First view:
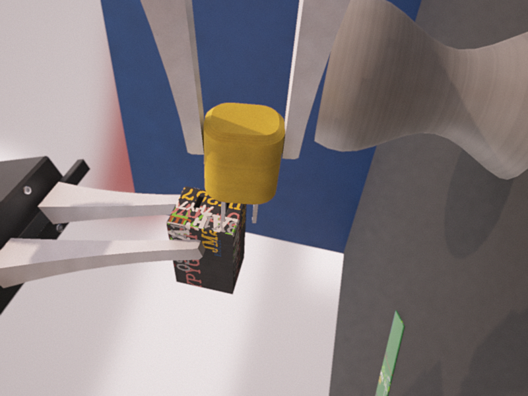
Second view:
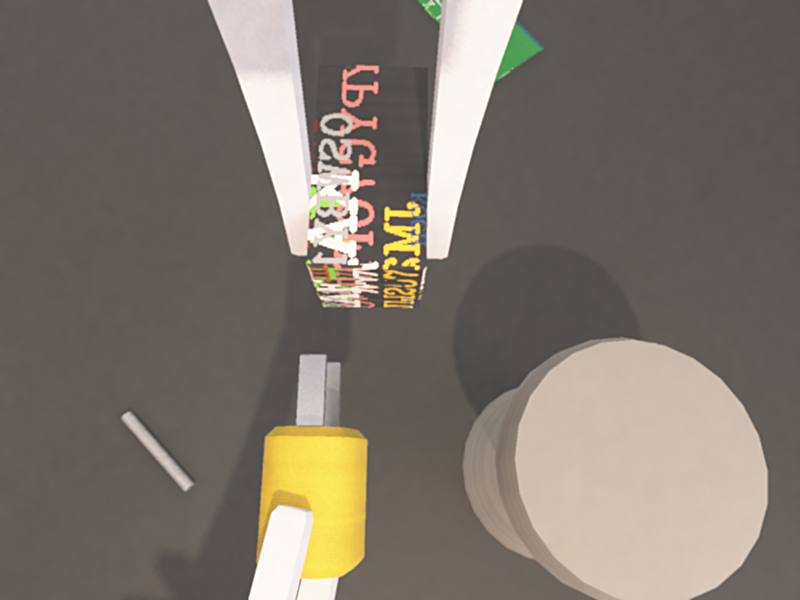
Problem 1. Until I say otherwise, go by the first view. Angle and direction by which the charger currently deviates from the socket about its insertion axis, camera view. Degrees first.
11° counterclockwise
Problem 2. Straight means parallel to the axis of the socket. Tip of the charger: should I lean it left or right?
Right.
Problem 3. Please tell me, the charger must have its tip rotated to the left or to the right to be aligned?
To the right.
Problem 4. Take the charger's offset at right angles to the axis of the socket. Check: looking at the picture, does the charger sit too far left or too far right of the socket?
Too far right
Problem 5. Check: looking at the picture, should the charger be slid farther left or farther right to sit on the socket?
Farther left
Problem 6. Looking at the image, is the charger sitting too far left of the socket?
No
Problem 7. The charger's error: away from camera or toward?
Toward the camera.
